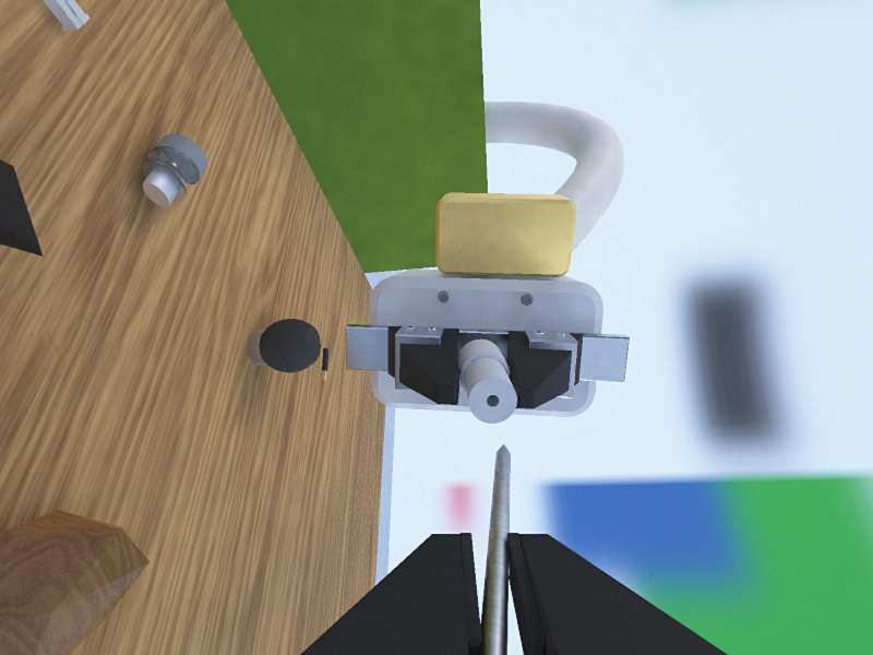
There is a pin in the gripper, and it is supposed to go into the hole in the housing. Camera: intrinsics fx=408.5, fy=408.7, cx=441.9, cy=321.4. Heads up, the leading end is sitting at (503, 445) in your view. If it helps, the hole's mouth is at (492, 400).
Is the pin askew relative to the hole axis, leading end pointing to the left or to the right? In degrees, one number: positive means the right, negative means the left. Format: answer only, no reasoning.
8.7

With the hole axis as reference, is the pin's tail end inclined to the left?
Yes

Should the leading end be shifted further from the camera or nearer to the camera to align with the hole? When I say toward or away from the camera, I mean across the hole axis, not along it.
Nearer

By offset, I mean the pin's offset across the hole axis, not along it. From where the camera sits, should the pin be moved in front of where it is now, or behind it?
in front

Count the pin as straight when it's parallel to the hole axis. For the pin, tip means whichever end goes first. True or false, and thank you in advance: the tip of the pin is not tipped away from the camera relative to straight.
False

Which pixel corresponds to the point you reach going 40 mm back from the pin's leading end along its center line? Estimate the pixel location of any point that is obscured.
(496, 581)

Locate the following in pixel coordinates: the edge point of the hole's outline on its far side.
(494, 406)

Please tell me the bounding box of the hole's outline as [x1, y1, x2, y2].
[486, 395, 499, 406]

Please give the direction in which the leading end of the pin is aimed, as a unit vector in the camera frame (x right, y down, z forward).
[0.17, -0.16, 0.97]

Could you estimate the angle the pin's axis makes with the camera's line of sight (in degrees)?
25.6 degrees

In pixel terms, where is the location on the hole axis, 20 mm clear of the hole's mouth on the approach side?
(503, 434)

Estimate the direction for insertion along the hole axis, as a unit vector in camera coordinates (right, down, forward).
[0.00, -0.19, 0.98]

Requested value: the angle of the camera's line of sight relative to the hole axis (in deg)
22.9 degrees

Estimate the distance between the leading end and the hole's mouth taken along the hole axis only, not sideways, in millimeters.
21.3 mm

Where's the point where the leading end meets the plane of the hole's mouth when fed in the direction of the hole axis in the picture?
(492, 408)

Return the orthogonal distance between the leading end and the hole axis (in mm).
2.1 mm
